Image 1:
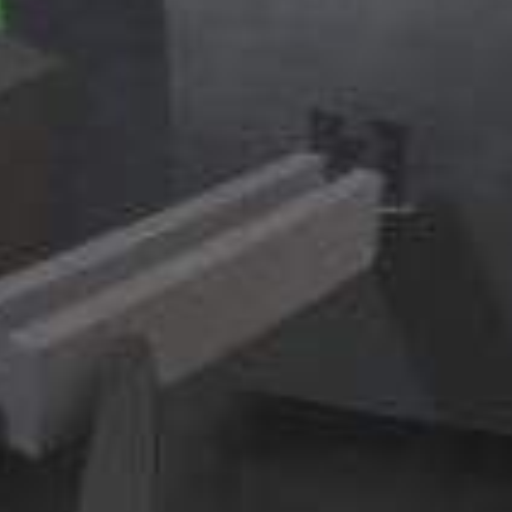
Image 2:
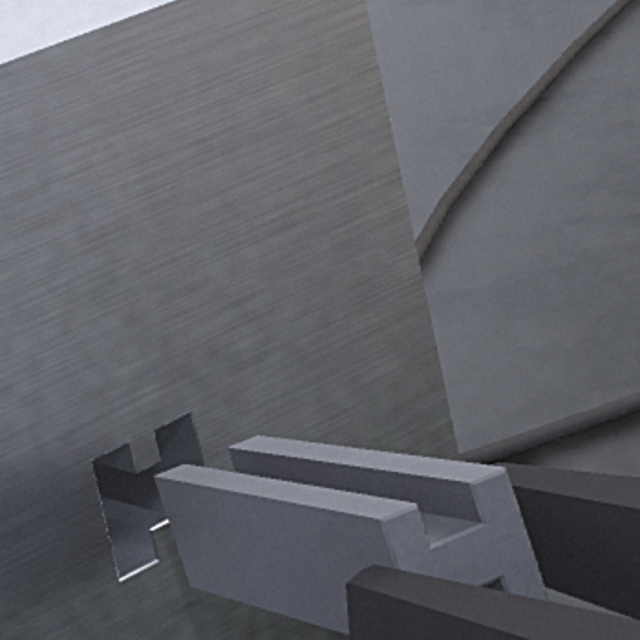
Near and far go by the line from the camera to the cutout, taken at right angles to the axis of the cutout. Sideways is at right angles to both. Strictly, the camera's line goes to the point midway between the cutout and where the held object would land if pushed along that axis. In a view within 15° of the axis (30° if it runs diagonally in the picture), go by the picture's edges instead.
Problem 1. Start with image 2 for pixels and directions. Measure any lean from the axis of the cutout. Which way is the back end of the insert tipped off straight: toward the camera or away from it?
The back end is tipped toward the camera.
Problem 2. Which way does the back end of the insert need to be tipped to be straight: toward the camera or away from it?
The back end needs to be tipped away from the camera.
